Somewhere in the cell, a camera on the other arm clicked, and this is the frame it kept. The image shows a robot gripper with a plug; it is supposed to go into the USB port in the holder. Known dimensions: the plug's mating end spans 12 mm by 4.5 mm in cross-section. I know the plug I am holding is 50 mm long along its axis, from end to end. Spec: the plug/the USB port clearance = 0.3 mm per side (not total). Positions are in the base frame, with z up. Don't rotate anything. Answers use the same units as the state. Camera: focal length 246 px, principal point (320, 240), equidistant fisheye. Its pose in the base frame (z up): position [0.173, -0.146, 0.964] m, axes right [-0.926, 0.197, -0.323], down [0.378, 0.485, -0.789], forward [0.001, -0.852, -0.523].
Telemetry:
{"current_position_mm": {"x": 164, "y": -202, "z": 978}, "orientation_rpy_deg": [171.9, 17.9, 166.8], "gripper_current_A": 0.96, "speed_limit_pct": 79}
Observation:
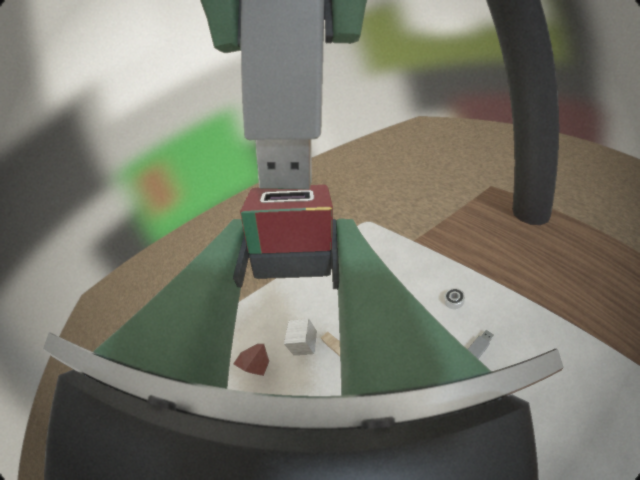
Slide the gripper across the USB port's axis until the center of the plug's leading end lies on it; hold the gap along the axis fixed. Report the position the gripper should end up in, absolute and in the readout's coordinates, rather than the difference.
{"x": 163, "y": -208, "z": 978}

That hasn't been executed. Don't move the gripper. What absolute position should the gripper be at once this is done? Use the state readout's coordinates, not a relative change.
{"x": 164, "y": -202, "z": 978}
